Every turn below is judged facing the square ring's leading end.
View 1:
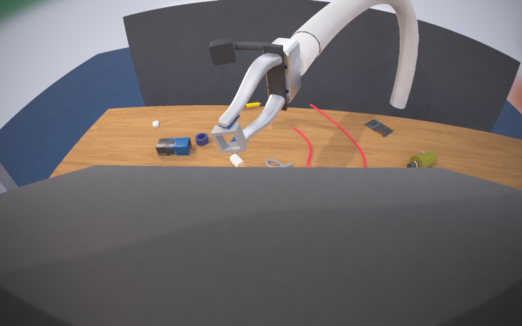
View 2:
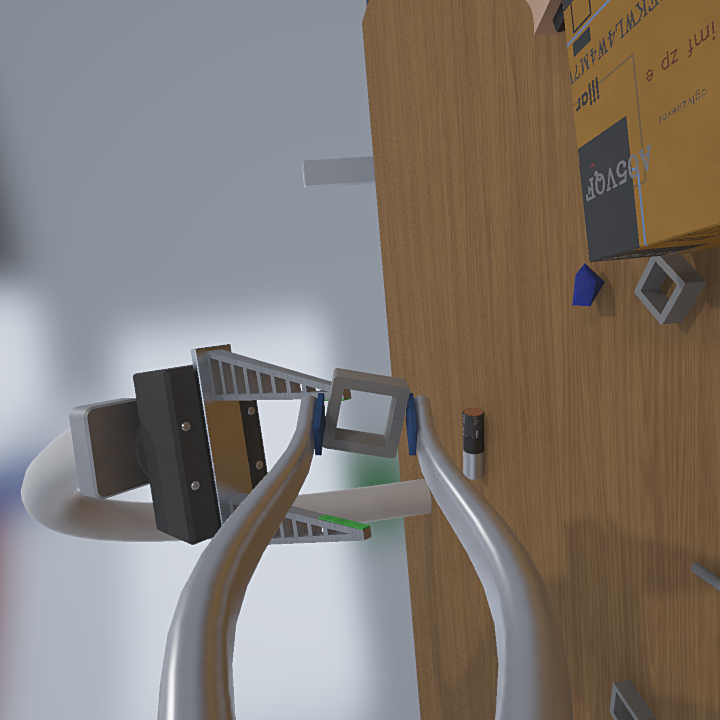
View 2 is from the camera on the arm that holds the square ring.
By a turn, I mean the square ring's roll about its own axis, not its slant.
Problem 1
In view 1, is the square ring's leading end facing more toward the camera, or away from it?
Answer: Toward
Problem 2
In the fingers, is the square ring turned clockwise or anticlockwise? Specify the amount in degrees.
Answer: Anticlockwise, 11°
